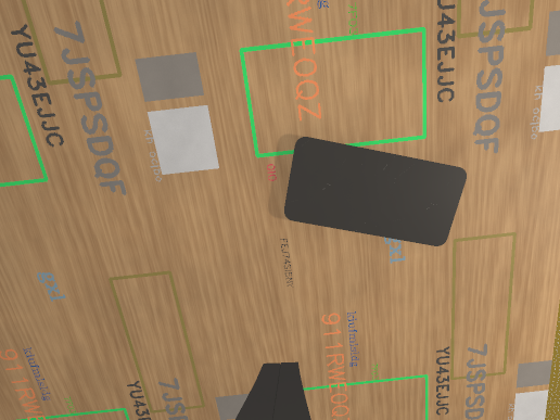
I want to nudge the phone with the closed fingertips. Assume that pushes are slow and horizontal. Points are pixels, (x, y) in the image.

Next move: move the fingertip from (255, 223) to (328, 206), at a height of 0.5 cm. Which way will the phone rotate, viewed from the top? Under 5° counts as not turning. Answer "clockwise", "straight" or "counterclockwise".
straight
